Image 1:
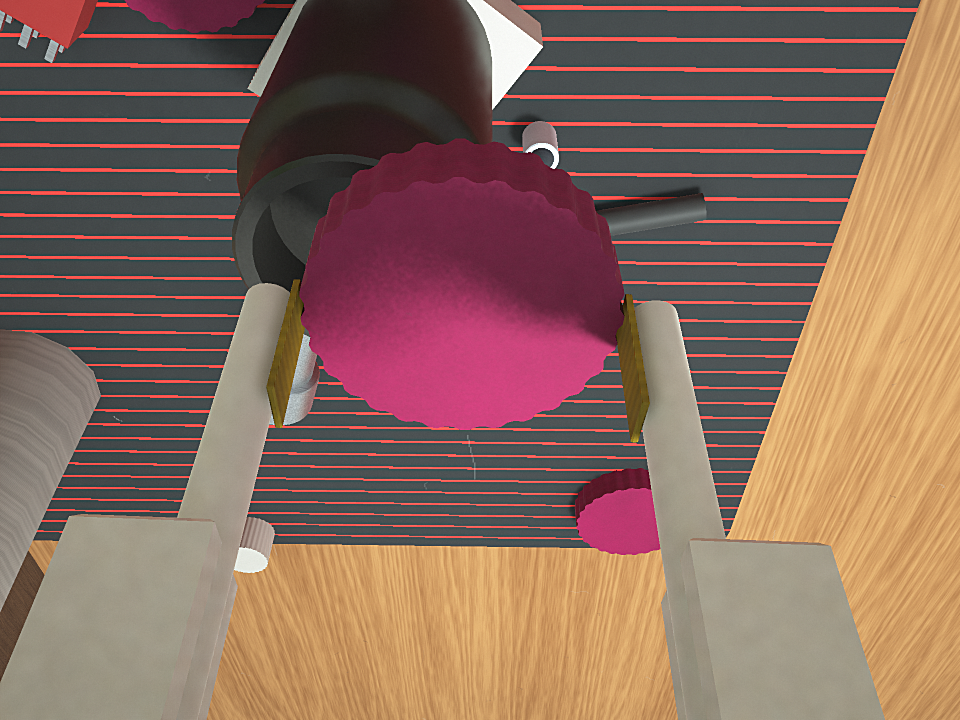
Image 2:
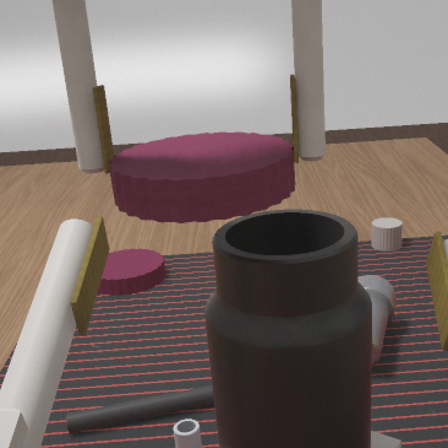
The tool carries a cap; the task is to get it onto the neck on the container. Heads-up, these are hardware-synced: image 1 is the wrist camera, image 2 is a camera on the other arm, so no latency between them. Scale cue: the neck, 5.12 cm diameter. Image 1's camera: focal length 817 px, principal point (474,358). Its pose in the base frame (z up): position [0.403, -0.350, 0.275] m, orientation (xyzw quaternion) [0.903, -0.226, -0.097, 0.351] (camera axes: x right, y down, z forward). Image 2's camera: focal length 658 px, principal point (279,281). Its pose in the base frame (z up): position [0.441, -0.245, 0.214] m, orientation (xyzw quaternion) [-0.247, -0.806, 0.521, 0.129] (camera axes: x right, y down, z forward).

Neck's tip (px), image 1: (350,262)
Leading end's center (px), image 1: (463,278)
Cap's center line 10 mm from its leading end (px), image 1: (462,311)
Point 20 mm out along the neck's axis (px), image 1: (337,322)
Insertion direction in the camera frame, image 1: [0.02, -0.68, 0.73]
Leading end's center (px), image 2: (206,191)
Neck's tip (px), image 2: (284,232)
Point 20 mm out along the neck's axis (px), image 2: (281,176)
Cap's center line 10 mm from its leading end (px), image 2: (202,160)
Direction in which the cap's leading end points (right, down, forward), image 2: [0.06, 0.90, 0.43]
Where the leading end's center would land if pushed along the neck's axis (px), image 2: (211,249)
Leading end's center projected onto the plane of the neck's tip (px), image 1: (465,219)
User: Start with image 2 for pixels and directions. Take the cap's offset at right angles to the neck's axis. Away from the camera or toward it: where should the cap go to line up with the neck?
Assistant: Away from it
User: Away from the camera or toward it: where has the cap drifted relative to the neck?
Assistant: Toward it
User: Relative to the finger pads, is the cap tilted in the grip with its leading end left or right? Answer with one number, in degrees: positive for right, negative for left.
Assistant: 1
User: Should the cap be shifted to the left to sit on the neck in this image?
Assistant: No
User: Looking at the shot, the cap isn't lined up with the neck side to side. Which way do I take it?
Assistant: Right
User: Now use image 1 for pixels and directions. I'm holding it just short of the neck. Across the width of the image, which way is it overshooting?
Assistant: To the right.
